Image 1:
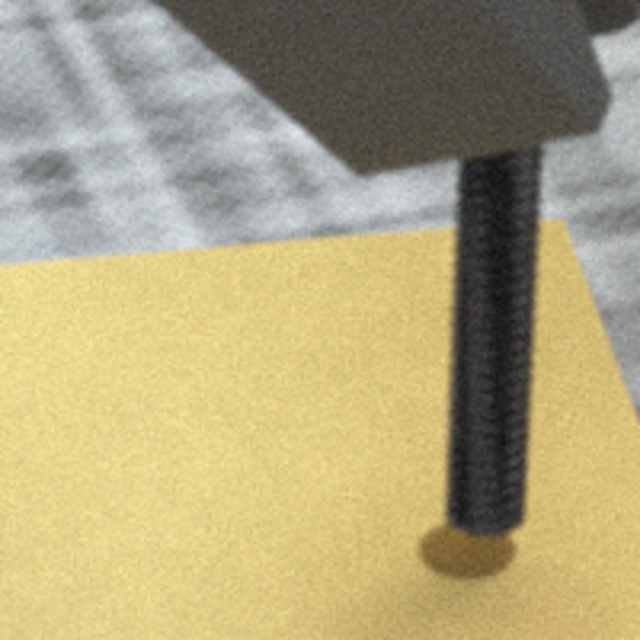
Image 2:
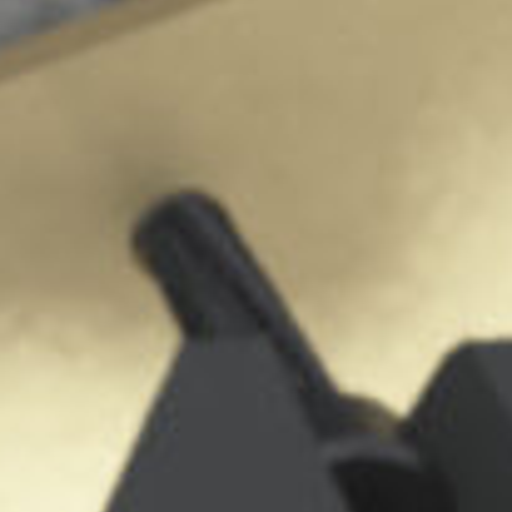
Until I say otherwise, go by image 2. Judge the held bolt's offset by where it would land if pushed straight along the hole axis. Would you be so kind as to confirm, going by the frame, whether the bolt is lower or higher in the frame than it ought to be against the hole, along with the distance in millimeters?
Higher, 1.1 mm

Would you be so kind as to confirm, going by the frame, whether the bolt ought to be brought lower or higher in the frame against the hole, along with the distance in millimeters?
Lower, 1.1 mm

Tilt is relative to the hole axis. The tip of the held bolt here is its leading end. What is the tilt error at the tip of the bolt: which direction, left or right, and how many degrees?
Right, 5.4°

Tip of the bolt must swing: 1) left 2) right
1

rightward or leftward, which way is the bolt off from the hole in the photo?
leftward
